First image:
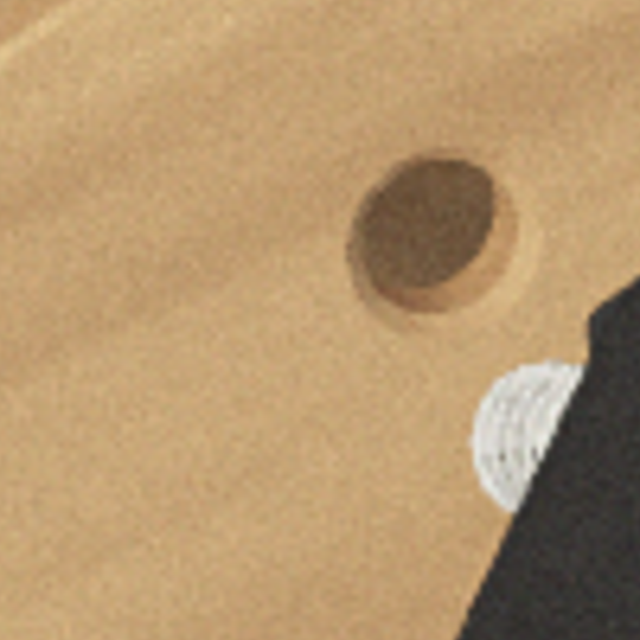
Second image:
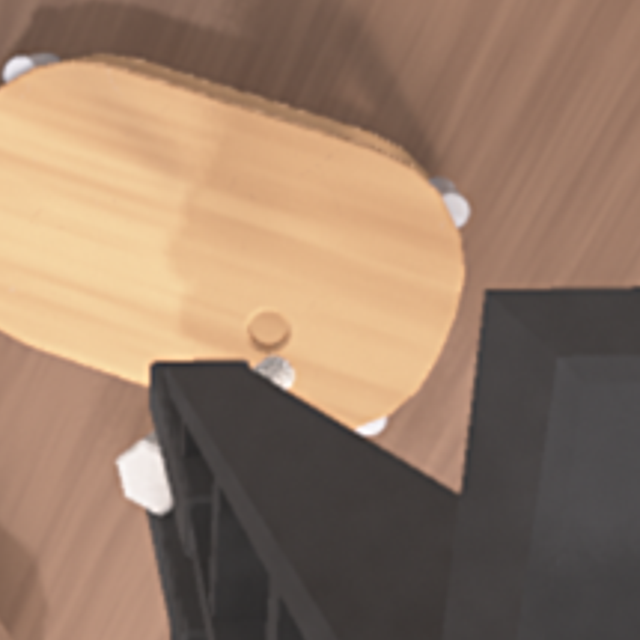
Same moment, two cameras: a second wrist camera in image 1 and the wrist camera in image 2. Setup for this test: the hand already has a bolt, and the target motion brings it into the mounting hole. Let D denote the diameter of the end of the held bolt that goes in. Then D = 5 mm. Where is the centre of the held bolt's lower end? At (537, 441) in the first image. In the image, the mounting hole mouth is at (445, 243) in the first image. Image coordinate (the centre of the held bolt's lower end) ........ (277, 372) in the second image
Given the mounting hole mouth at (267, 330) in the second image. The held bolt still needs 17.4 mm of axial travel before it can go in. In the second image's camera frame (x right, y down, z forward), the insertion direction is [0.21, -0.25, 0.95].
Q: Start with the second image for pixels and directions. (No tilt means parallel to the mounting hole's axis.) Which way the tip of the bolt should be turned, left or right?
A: It should be turned to the left.
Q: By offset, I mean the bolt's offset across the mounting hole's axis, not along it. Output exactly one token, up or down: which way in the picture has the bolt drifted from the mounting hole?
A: down
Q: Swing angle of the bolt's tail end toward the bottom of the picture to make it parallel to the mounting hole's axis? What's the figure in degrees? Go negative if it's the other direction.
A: -5
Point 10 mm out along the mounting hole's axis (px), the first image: (536, 344)
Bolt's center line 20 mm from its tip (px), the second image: (212, 426)
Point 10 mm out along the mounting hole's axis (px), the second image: (264, 348)
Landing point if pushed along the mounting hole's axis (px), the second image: (281, 339)
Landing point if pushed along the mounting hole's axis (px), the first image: (379, 257)
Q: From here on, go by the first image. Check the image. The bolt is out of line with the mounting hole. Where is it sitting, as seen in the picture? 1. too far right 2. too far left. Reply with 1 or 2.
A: 2
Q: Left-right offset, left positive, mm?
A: 2 mm
